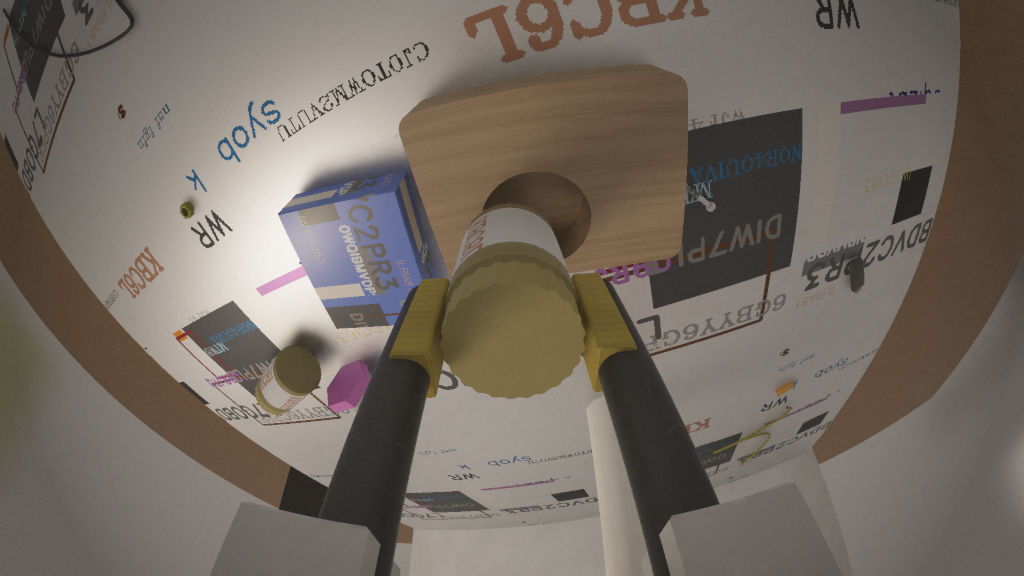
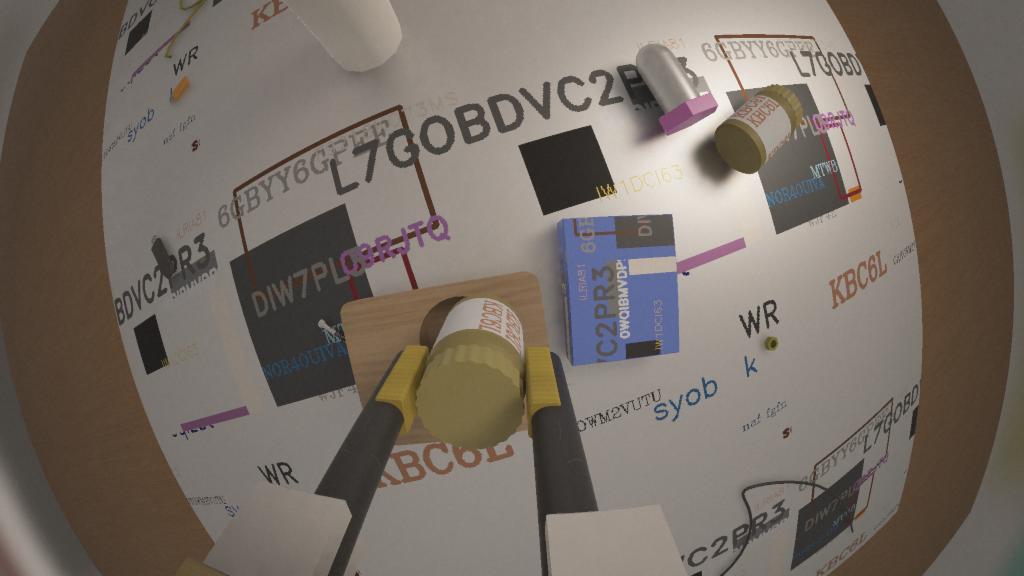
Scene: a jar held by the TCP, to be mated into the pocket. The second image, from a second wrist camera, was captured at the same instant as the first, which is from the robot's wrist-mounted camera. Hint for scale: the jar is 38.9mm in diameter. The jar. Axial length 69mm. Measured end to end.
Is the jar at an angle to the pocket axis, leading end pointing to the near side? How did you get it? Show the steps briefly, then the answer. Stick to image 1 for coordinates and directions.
If it were straight, the jar would be seen about 34° from end-on
It's seen about 21° from end-on
Its rear end leans 34 - 21 = 13° to the near side, so its leading end points to the far side
=> No

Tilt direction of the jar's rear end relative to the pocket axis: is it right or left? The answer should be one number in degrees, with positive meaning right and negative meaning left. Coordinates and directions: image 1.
2

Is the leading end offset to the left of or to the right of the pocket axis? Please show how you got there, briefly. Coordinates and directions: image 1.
Leading end at (509, 247), pocket at (536, 222)
Gap along the axis ≈ 7.5 mm
Pushed straight in, it lands at (509, 237)
Its miss has a component of 28.1 px left
Scale that way ≈ 2.33 px/mm
Offset = 28.1 / 2.33 = 12.1 mm
=> Left

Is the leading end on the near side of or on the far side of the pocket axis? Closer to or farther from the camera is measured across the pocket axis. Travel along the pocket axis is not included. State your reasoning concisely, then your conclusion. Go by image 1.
Image 1: leading end at (509, 247), pocket at (536, 222)
Image 2: leading end at (483, 329), pocket at (462, 340)
Let g be the gap along the axis, d the offset away from image 1's camera, and s the offset to the right in image 1
s ≈ -12.0 mm
In image 1 it looks 8.9 mm out along the axis: 0.51 g + 0.86 d + 0.07 s = 8.9
In image 2 it looks -10.2 mm out along the axis: 0.23 g - 0.81 d + 0.53 s = -10.2
Solving: g = 7.5 mm, d = 6.9 mm
=> Far side

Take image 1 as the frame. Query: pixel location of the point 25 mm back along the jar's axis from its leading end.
(510, 272)

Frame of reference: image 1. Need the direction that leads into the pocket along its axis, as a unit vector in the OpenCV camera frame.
[-0.01, -0.65, 0.76]

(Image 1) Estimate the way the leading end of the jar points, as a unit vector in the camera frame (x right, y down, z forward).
[-0.02, -0.46, 0.89]

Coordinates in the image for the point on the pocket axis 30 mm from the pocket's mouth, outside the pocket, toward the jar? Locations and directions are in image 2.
(454, 353)

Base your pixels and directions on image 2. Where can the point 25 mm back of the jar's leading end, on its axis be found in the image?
(479, 351)

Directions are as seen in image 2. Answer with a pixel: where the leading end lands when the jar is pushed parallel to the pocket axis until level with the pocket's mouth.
(484, 327)

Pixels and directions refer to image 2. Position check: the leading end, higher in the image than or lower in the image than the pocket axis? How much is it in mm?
Higher, 7.3 mm

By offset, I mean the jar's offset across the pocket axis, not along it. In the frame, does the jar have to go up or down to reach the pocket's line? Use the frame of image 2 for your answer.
It has to go down in the frame.
